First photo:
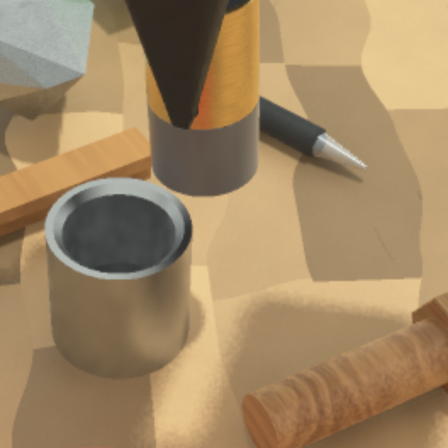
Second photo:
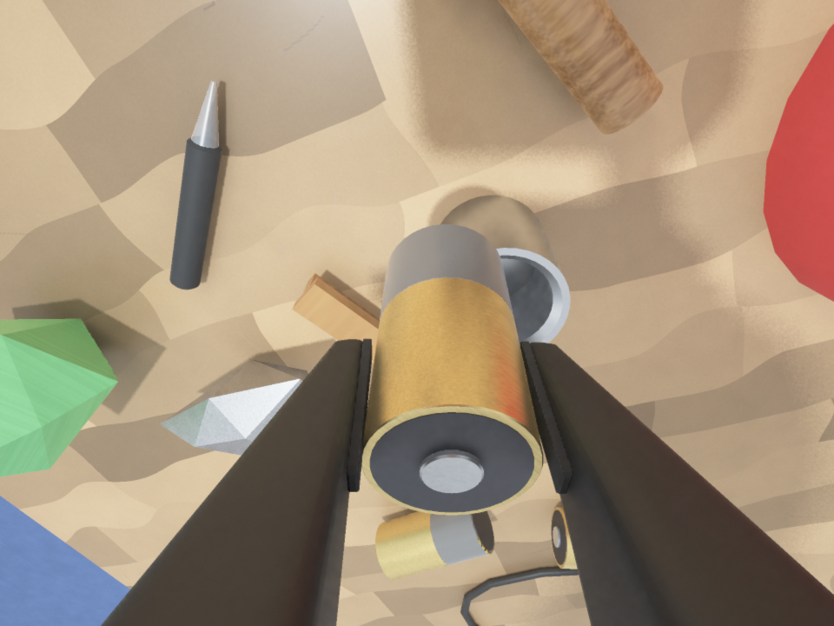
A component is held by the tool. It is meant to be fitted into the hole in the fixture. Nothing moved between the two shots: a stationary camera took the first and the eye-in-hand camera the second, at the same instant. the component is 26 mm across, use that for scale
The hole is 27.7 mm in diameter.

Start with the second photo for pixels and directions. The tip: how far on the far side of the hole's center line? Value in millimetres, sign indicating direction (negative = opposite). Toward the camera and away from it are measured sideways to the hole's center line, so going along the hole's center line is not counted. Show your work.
The second photo: tip at [444, 275], hole at [501, 309]
The first photo: tip at [205, 162], hole at [118, 226]
Let g be the gap along the axis, d the offset away from the second photo's camera, and s the offset to the right in the second photo
s ≈ -12.4 mm
In the second photo it looks -9.8 mm out along the axis: 0.56 g + 0.82 d + 0.07 s = -9.8
In the first photo it looks 20.9 mm across the axis (right is positive): -0.99 d - 0.15 s = 20.9
Solving: g = 12.2 mm, d = -19.2 mm
So: -19.2
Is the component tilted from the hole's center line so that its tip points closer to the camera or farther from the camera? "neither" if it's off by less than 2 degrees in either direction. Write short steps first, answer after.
If it were straight, the component would be seen about 30° from end-on
It's seen about 33° from end-on
Its tail end leans 33 - 30 = 3° farther from the camera, so its tip points closer to the camera
So: closer
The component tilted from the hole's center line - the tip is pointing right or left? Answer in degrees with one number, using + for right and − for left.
0
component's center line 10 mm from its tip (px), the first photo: [204, 129]
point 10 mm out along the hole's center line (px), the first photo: [118, 196]
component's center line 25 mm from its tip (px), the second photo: [447, 350]
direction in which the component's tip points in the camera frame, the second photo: [0.03, -0.61, 0.79]
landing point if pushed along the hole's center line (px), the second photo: [443, 251]
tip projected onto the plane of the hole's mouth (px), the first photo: [203, 200]
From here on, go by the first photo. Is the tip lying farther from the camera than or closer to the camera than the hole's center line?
farther
